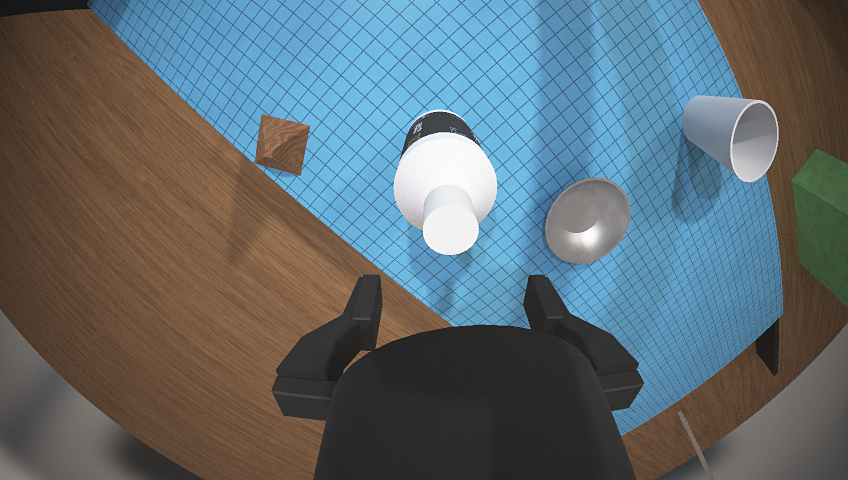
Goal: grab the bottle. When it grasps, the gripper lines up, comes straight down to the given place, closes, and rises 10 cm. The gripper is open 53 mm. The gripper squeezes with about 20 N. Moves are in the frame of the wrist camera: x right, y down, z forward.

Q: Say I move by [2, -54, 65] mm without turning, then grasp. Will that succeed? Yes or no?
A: No

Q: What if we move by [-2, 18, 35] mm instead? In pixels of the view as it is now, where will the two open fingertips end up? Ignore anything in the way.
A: [387, 316] and [500, 316]

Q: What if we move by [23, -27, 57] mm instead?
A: [438, 222] and [535, 223]

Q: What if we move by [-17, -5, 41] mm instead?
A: [357, 268] and [467, 269]

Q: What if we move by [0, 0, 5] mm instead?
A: [383, 288] and [522, 288]
